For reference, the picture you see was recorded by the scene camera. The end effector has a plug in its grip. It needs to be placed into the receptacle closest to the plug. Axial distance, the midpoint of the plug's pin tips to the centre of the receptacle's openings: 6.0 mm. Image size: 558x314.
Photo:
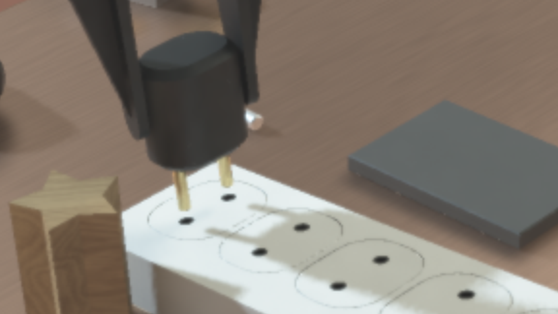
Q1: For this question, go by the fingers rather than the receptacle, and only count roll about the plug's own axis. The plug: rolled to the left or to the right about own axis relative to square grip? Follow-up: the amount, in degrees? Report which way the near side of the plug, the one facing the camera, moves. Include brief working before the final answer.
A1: Across its tip, its midline runs from [180, 211] to [232, 182]
Square in the fingers, that would run from [174, 207] to [238, 186]
So it's rolled about 19° to the right
Answer: right, 19°
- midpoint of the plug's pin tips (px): [206, 197]
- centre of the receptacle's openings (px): [207, 209]
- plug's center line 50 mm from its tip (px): [184, 57]
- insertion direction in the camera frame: [0.12, 0.83, 0.54]
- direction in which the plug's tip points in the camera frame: [0.13, 0.83, 0.54]
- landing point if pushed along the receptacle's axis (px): [208, 213]
